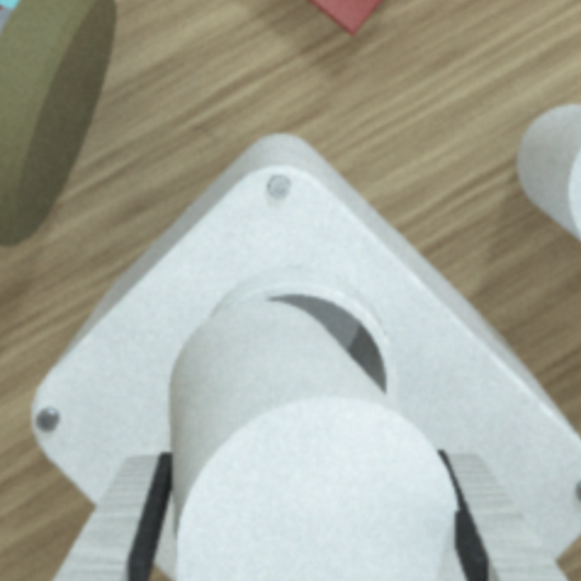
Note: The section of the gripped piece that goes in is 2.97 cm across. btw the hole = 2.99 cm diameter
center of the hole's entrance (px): (294, 386)
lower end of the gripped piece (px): (258, 389)
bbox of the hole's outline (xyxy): [203, 295, 386, 477]
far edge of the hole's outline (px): (293, 478)
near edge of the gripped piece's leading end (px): (259, 300)
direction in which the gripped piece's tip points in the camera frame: [-0.19, 0.01, 0.98]
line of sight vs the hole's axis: 20.4 deg
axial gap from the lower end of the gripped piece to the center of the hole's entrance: 4 mm
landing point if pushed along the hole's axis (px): (258, 380)
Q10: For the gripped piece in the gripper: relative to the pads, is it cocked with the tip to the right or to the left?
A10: left
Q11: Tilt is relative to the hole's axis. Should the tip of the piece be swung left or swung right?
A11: It should be swung right.
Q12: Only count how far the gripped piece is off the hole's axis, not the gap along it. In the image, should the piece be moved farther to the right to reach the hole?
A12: Yes
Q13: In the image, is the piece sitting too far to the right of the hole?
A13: No
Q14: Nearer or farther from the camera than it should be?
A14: nearer
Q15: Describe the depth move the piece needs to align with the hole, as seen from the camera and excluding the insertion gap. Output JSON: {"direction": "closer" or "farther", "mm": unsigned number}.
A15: {"direction": "farther", "mm": 1}
